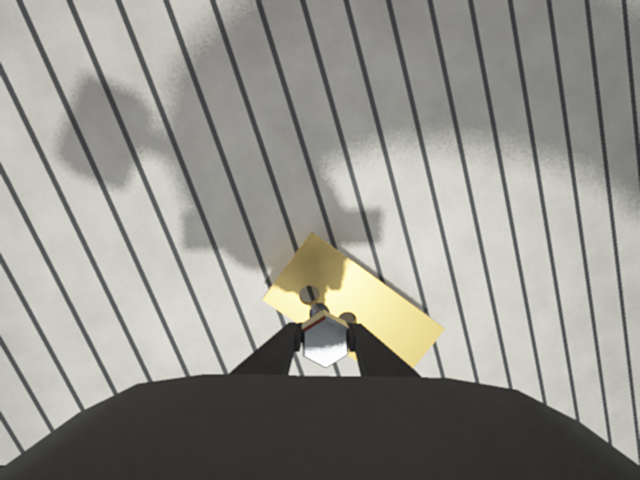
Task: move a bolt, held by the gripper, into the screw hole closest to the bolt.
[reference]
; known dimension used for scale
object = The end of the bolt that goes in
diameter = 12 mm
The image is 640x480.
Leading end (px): (319,312)
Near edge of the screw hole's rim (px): (307,285)
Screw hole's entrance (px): (309,295)
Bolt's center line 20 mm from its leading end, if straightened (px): (322,330)
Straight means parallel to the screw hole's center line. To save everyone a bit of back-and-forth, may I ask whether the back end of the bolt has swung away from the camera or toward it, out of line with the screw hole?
Toward
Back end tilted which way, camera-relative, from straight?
Toward the camera.
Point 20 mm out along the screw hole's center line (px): (310,309)
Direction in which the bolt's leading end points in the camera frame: [-0.06, -0.02, 1.00]
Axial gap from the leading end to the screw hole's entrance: 12.7 mm
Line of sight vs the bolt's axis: 17°
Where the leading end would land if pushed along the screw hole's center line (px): (317,303)
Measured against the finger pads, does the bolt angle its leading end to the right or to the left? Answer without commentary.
Left
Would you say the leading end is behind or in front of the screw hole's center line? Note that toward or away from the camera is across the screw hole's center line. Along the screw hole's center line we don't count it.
Behind
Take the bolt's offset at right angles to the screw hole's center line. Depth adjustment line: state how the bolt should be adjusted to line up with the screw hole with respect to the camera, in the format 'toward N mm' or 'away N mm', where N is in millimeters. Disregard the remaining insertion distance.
toward 6.0 mm
